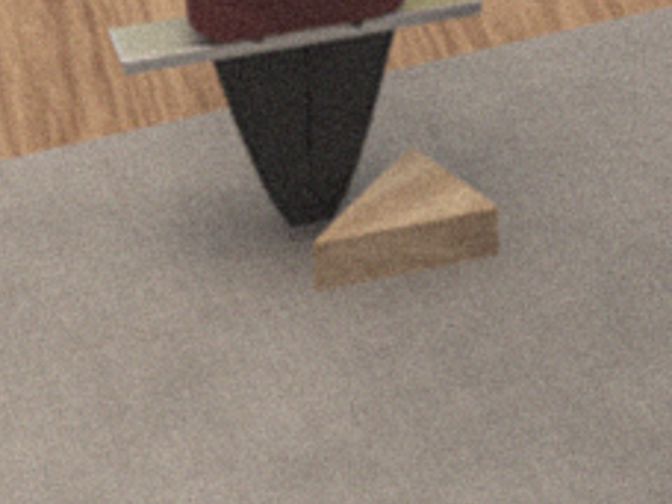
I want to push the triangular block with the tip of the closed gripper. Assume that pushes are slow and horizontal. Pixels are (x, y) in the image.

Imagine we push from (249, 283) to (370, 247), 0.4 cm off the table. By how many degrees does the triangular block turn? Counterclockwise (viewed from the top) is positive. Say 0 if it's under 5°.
36
